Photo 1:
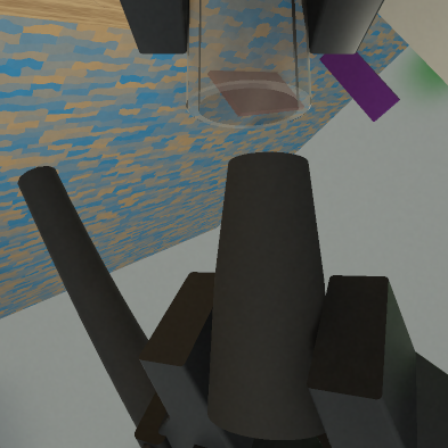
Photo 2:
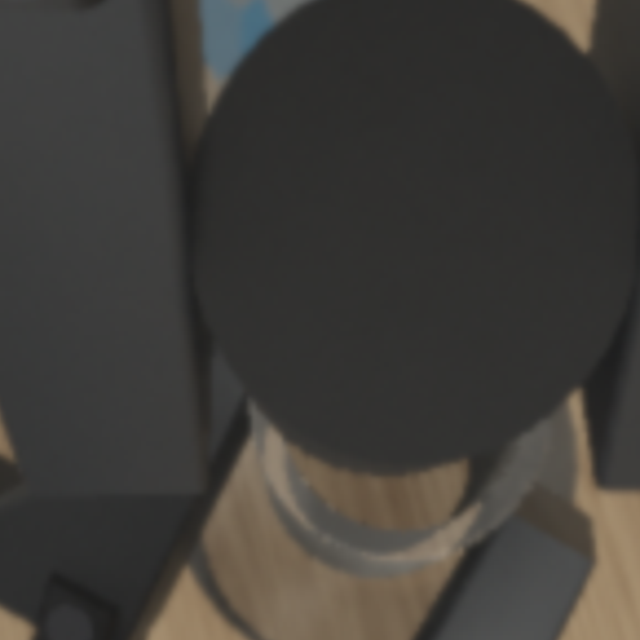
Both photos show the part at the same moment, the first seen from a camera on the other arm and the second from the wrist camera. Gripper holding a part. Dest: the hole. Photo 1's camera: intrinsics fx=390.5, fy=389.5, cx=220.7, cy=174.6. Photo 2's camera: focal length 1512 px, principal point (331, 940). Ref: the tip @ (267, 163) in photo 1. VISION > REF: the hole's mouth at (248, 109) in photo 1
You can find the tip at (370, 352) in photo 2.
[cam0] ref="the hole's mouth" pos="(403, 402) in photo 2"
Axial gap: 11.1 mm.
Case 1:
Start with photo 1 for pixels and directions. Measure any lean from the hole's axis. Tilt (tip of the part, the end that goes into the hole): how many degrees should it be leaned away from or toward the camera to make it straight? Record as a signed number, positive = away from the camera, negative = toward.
-2.3°

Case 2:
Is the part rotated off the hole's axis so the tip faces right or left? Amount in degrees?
Right, 1.1°

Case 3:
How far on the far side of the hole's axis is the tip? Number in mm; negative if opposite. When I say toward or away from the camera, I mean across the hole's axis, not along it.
0
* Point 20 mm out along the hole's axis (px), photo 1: (249, 209)
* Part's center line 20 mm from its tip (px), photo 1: (268, 269)
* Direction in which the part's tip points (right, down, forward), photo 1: [0.02, -0.97, 0.24]
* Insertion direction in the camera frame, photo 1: [0.00, -0.98, 0.21]
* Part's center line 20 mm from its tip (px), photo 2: (386, 309)
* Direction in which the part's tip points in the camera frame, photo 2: [-0.02, -0.25, 0.97]
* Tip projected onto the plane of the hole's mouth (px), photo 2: (364, 377)
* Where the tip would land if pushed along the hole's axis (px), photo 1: (266, 109)

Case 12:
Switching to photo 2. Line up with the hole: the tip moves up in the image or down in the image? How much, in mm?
Down, 2 mm

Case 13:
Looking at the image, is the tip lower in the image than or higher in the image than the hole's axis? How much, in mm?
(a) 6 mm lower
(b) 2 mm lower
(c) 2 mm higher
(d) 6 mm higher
c
